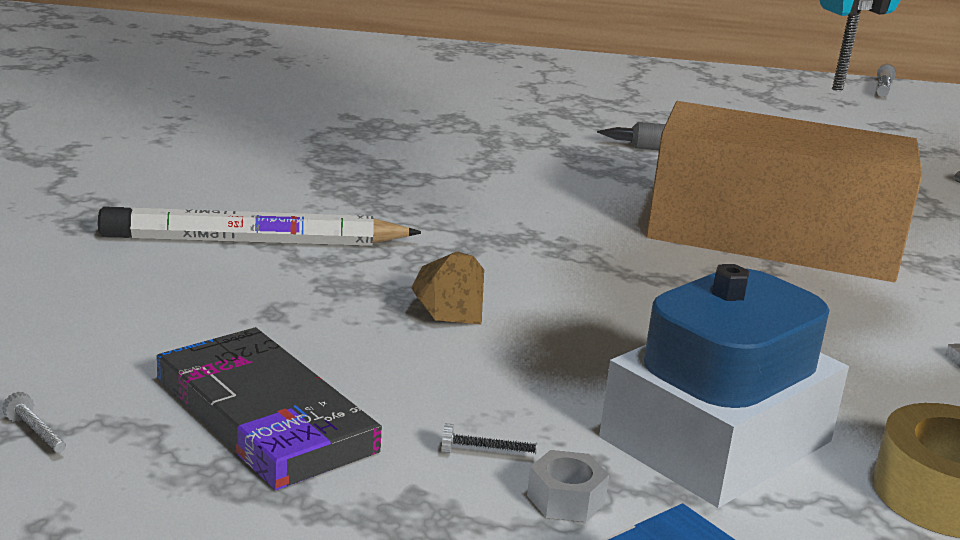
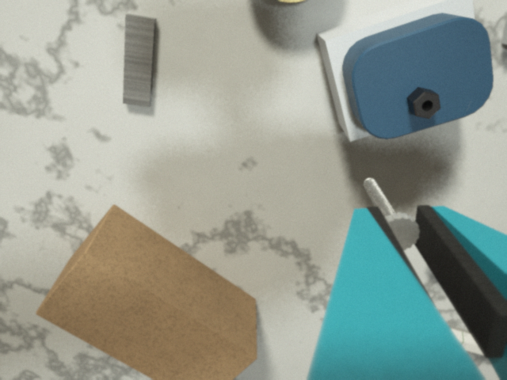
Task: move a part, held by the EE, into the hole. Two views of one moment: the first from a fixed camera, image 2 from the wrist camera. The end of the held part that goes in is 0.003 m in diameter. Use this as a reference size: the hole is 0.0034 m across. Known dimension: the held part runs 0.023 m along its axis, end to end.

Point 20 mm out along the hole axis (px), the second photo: (453, 125)
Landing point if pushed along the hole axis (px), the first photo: (804, 247)
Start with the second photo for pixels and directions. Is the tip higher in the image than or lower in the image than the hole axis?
Lower
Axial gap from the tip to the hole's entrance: 43 mm
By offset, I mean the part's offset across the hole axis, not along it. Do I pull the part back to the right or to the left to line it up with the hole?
right
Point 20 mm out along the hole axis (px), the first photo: (746, 195)
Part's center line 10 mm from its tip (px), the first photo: (846, 50)
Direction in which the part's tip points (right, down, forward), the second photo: [0.00, -0.42, 0.91]
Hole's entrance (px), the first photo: (732, 270)
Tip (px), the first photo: (837, 90)
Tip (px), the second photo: (369, 183)
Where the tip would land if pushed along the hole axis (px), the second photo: (336, 126)
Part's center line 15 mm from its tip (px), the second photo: (387, 214)
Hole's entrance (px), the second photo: (427, 105)
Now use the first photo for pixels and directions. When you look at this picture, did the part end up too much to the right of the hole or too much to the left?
right
